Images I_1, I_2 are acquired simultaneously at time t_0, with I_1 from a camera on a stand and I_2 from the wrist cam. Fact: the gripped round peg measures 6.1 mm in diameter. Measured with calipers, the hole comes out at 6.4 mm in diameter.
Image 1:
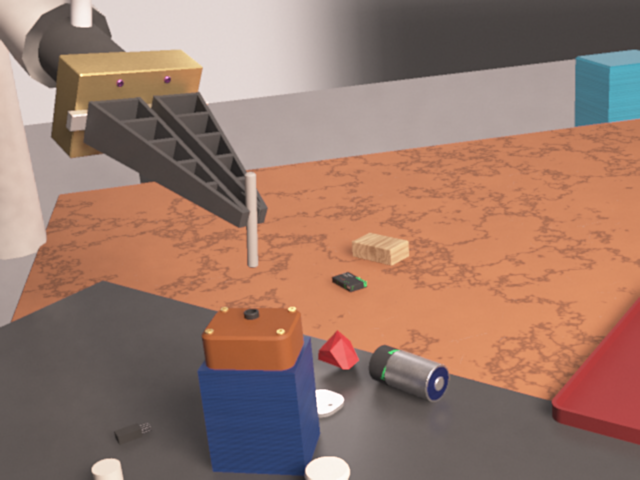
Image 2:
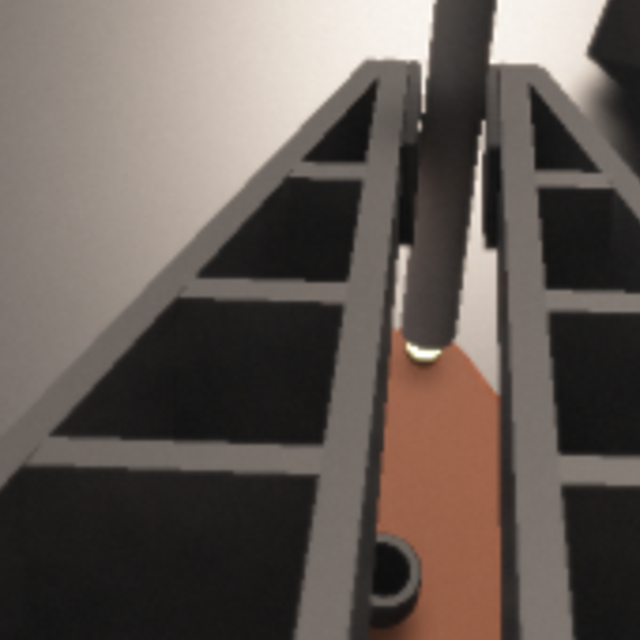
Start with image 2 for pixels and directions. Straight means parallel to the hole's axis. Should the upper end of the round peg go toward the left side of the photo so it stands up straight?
No

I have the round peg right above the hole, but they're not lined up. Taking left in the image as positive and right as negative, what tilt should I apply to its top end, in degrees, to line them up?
-4°

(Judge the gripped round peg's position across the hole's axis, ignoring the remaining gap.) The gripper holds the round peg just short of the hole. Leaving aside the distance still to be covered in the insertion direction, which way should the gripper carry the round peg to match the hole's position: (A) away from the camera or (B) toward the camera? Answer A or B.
B

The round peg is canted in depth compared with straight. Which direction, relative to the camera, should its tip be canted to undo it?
Away from the camera

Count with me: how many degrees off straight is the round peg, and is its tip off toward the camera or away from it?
4 degrees, toward the camera.

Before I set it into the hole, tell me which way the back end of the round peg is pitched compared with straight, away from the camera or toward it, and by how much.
Away from the camera by 4°
